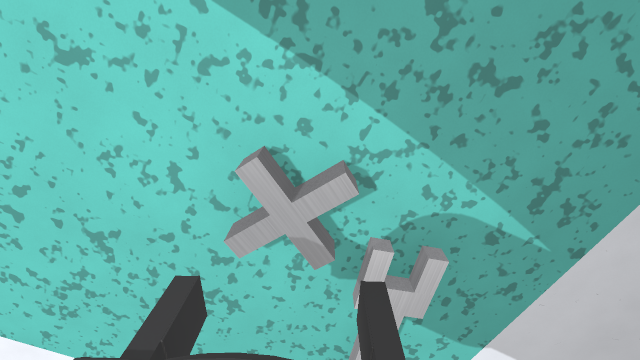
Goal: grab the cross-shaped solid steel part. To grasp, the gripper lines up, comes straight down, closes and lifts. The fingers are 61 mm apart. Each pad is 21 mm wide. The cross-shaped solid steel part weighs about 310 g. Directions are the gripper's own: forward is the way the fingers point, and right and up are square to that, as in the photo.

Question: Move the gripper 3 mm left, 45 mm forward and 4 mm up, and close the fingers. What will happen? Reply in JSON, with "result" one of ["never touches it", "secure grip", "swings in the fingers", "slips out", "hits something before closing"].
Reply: {"result": "never touches it"}

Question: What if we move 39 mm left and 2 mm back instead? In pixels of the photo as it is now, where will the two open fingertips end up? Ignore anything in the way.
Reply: (100, 297) and (257, 301)

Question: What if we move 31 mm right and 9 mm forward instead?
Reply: (285, 281) and (430, 286)

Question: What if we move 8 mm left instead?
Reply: (182, 295) and (337, 300)

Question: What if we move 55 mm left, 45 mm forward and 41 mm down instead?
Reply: (152, 285) and (253, 288)
